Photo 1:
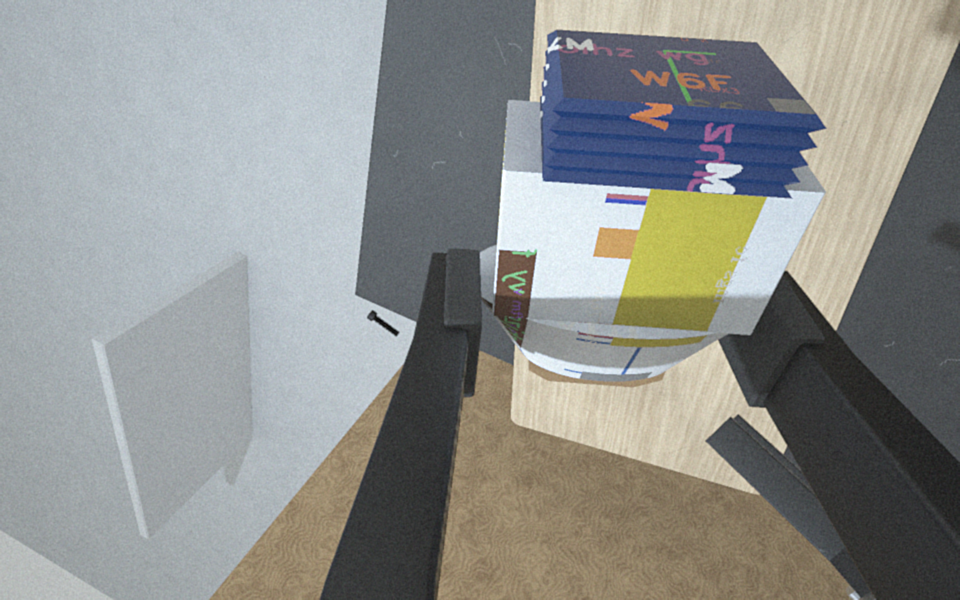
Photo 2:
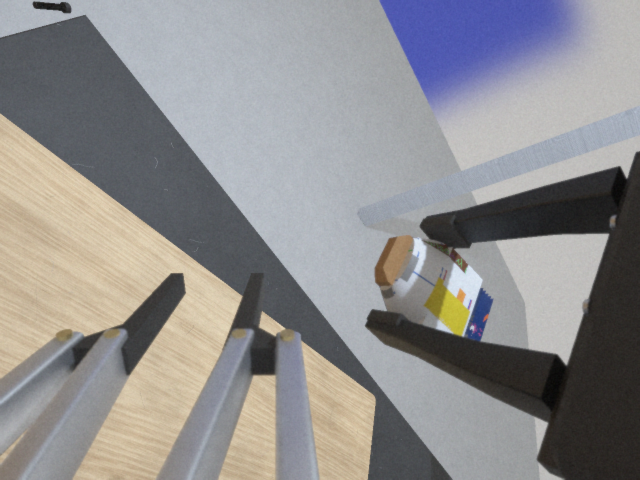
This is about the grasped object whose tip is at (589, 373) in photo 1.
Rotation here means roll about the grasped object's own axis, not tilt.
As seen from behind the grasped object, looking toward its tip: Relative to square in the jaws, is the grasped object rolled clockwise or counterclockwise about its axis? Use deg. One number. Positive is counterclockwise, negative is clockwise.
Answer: -5
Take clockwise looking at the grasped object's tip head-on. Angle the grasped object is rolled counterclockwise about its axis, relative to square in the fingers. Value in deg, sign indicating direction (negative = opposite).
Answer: 5
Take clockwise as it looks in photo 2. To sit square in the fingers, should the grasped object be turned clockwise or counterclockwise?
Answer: Clockwise
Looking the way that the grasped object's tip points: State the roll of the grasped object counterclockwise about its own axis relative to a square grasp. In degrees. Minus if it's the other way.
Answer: -5
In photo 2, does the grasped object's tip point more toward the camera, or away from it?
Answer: Toward
